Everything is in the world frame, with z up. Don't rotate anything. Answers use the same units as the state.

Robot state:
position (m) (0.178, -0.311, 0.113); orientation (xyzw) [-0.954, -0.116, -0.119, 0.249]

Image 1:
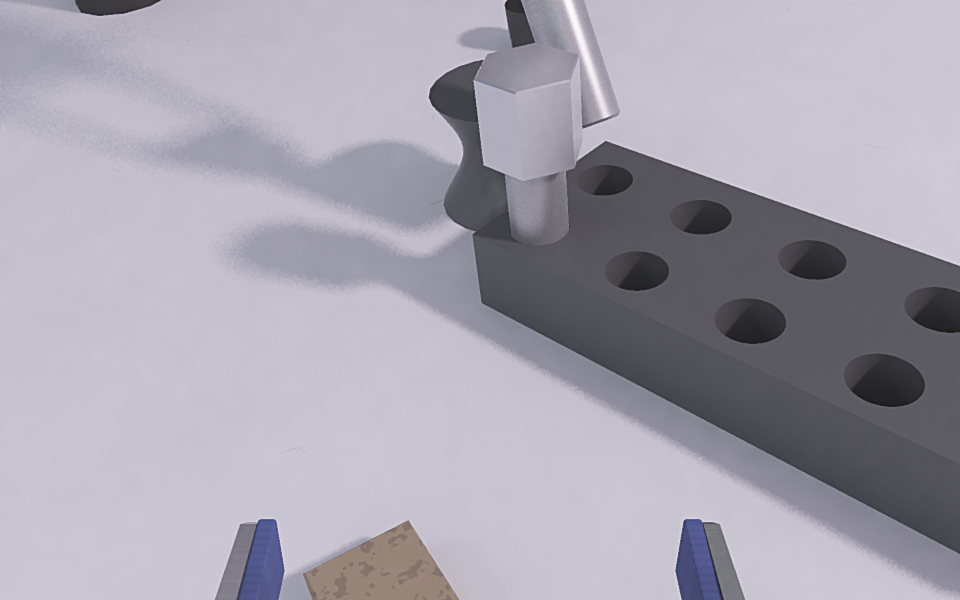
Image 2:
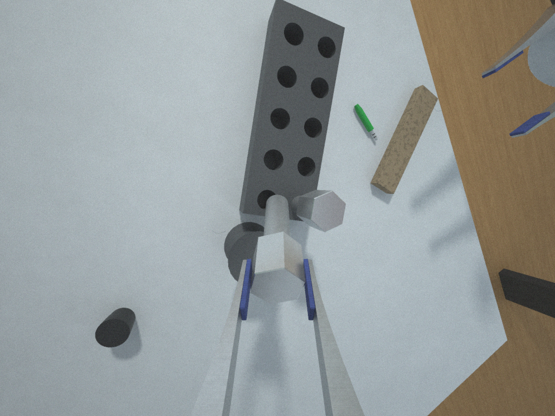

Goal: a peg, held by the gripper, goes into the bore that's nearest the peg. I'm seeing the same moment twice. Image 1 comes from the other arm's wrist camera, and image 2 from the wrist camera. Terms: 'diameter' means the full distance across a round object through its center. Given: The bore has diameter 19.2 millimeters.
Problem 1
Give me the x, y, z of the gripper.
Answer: (0.178, -0.311, 0.113)
